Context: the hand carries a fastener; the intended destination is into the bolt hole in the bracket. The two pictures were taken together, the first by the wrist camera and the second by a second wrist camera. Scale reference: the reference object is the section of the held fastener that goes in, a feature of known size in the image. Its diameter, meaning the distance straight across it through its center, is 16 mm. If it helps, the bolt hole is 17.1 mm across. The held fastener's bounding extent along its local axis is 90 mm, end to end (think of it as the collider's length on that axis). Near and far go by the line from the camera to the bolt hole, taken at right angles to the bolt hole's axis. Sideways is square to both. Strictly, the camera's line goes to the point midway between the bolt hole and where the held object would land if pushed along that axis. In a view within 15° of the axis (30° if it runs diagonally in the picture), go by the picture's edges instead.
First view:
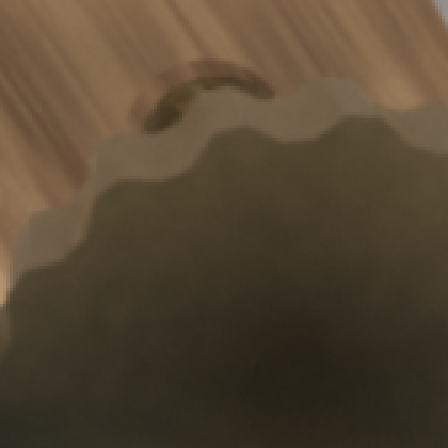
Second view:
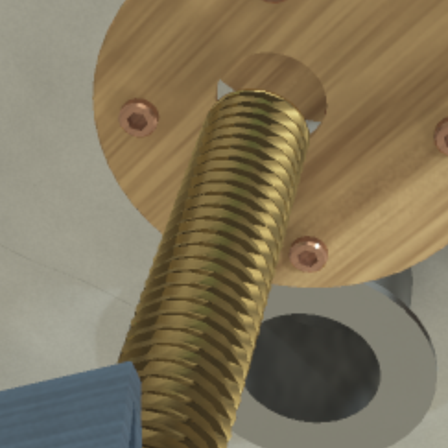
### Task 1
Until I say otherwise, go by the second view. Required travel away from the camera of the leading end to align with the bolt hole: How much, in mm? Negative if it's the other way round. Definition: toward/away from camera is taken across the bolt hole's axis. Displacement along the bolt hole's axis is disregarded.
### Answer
-0.4

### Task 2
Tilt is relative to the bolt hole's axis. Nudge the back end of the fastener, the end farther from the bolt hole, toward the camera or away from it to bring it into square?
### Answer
Toward the camera

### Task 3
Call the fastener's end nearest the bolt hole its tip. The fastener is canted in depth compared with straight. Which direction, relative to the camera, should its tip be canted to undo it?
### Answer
Away from the camera
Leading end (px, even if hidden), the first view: (218, 154)
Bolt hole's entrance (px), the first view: (207, 143)
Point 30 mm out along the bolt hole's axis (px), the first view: (256, 227)
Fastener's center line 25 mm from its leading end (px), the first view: (238, 212)
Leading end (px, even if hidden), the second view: (257, 129)
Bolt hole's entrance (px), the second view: (270, 102)
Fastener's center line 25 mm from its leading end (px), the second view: (223, 238)
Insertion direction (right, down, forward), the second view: [0.26, -0.58, 0.77]
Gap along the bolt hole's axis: 7.8 mm
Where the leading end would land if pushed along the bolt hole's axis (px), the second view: (265, 103)
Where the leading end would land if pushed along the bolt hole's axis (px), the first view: (207, 135)
